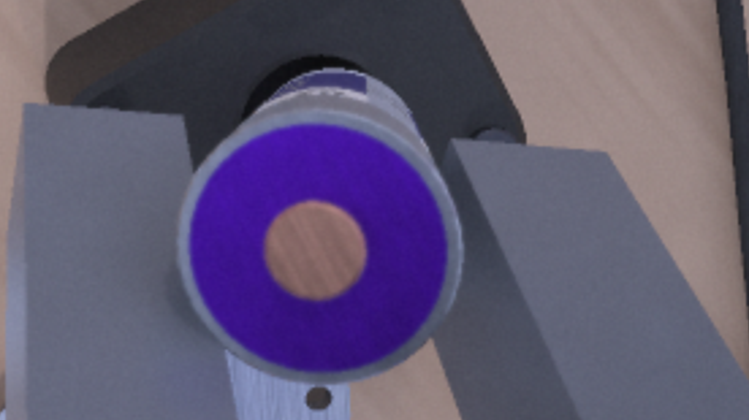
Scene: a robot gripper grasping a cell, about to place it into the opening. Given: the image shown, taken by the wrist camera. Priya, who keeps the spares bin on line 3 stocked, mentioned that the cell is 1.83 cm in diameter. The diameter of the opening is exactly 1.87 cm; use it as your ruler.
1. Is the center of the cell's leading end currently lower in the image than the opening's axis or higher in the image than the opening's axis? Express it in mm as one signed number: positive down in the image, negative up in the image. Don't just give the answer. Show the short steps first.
Tip at [334, 150], opening at [319, 133]
Gap along the axis ≈ 10.6 mm
Pushed straight in, it lands at [310, 130]
Its miss has a component of 3.5 px up in the image
Scale that way ≈ 8.2 px/mm
Offset = 3.5 / 8.2 = 0.4 mm
=> -0.4
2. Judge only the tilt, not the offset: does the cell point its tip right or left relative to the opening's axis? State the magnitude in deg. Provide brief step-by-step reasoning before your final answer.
Tip at [334, 150]
50 mm back along its center line: [321, 215]
If it were straight, that would be at [514, 305]
The difference has a component of 186.7 px left
At about 13.17 px/mm, that's 186.7 / 13.17 = 14.2 mm
Its back end leans asin(14.2 / 50) = 16° that way, so its tip points right
=> right, 16 deg
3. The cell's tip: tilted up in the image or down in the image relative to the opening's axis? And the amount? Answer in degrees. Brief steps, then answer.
Tip at [334, 150]
50 mm back along its center line: [321, 215]
If it were straight, that would be at [514, 305]
The difference has a component of 80.7 px up in the image
At about 12.71 px/mm, that's 80.7 / 12.71 = 6.3 mm
Its back end leans asin(6.3 / 50) = 7° that way, so its tip points down in the image
=> down, 7 deg
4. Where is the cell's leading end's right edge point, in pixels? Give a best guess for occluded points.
[420, 152]
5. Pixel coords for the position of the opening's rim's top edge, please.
[322, 56]
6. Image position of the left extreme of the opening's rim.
[241, 133]
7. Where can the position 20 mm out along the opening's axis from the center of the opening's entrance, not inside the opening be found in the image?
[368, 175]
